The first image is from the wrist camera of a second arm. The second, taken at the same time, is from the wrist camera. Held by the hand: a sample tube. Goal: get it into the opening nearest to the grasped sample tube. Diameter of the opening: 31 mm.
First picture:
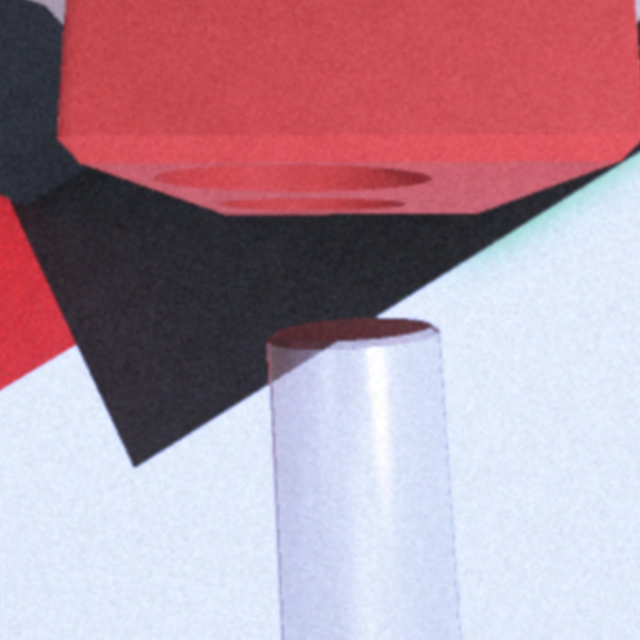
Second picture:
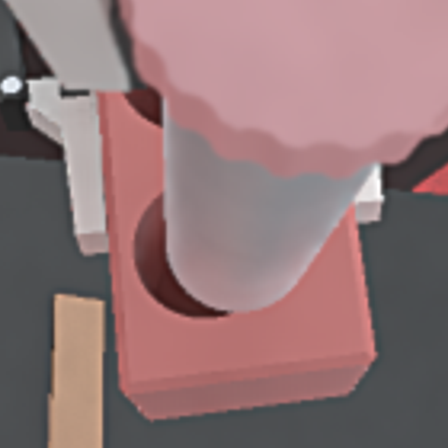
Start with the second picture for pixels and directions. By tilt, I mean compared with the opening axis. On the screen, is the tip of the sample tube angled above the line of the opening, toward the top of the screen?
Yes
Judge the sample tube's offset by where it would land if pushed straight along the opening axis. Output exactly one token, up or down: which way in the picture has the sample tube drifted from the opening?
down
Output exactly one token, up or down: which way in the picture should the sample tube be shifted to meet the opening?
up
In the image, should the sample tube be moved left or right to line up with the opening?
Left
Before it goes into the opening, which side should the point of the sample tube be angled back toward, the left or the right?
It should be angled back toward the right.
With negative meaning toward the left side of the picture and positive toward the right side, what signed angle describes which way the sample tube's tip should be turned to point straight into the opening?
+3.5°
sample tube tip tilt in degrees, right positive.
-3.5
